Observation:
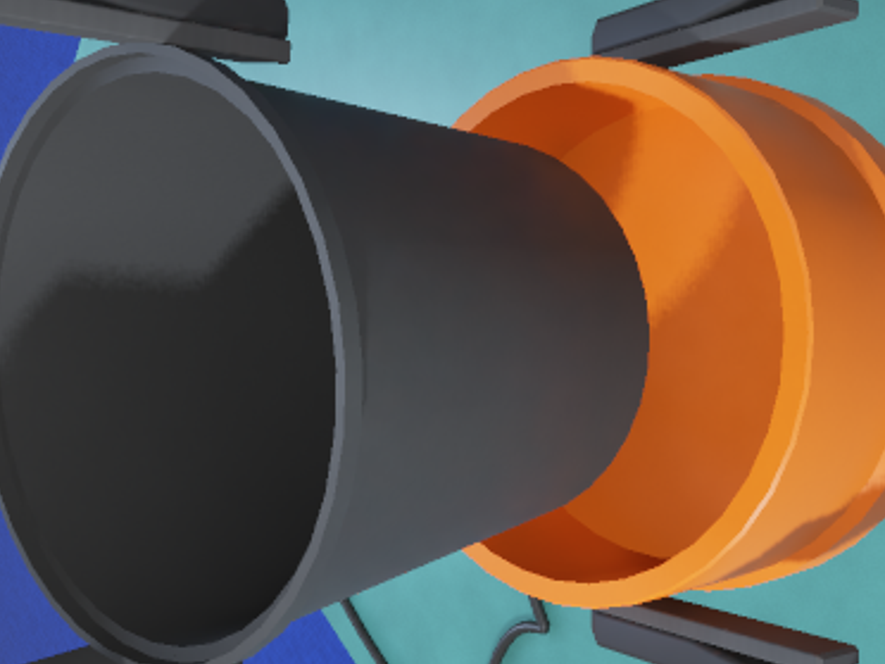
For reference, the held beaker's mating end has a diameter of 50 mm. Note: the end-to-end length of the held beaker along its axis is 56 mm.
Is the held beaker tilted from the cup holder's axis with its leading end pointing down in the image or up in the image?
Up
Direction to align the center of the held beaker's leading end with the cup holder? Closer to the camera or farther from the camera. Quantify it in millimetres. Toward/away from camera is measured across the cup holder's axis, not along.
Closer, 9 mm
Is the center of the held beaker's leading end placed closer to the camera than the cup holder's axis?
No
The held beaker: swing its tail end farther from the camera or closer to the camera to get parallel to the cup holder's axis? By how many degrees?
Farther, 5.9 deg
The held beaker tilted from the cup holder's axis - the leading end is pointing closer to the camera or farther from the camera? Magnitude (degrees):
Farther, 5.9 deg
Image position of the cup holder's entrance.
(554, 332)
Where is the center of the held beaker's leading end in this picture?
(480, 332)
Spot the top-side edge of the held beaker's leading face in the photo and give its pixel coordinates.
(474, 142)
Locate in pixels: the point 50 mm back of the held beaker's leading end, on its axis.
(170, 358)
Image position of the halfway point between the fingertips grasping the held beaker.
(249, 352)
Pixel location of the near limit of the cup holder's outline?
(783, 332)
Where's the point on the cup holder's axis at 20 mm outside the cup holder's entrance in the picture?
(442, 332)
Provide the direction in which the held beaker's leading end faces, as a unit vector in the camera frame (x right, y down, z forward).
[0.68, -0.05, 0.73]
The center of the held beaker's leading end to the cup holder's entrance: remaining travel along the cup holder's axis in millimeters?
4 mm
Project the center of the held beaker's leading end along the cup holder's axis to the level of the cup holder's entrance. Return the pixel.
(499, 332)
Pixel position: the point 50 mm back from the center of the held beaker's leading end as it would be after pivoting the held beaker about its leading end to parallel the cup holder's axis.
(142, 332)
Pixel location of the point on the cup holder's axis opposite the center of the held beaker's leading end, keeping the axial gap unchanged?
(534, 332)
